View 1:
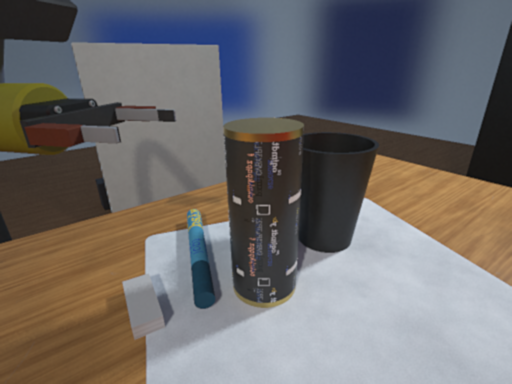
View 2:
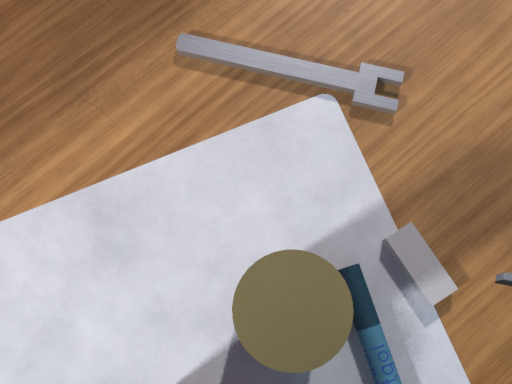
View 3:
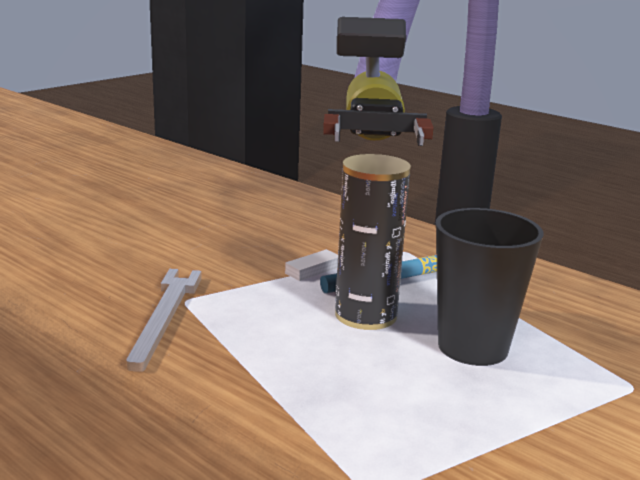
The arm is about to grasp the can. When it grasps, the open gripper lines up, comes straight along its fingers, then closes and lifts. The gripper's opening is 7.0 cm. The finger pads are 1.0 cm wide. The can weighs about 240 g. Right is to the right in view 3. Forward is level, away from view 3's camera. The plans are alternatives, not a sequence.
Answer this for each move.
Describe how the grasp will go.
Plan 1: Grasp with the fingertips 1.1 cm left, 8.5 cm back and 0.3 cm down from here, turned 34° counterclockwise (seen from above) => It's held firmly, and lifts cleanly.
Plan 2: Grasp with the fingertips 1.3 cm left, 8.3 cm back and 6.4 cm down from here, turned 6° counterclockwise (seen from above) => It's held firmly, and lifts cleanly.
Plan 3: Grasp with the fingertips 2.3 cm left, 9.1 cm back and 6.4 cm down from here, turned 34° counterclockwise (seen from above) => A finger hits the can on the way in.
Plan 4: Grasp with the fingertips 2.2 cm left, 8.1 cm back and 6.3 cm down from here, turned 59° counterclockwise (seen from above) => It slips out as the fingers close.
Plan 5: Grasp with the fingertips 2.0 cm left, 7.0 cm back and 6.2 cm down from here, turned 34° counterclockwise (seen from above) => It slips out as the fingers close.
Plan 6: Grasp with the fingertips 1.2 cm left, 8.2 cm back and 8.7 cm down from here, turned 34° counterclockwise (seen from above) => It's held firmly, and lifts cleanly.
